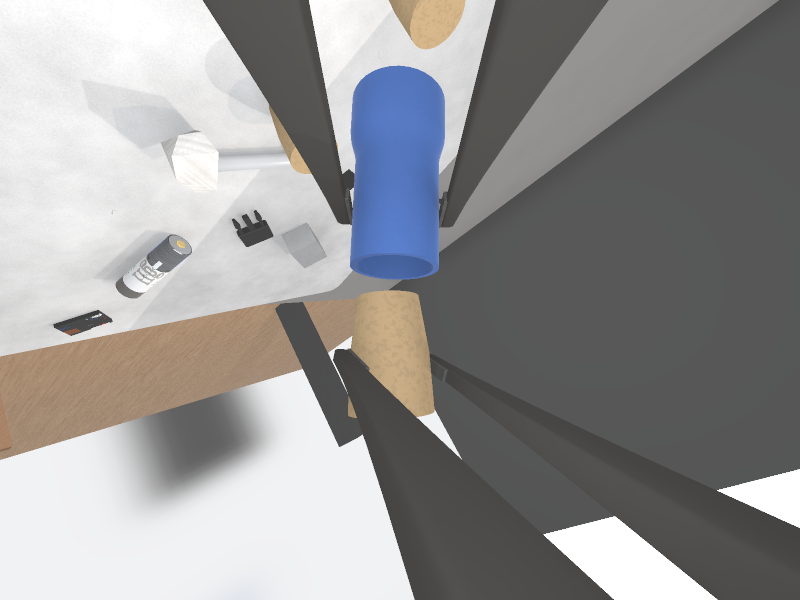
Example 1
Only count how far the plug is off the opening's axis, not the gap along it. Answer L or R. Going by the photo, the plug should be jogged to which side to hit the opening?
R
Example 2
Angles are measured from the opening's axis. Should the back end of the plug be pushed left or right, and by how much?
Left, 3°
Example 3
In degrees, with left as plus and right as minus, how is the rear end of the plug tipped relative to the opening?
-3°
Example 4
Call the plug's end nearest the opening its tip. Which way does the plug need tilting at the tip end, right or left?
Right
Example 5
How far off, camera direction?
3 mm too far from the camera.
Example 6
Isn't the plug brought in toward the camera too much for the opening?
No
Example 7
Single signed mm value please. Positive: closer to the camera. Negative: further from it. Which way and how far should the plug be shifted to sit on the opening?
3
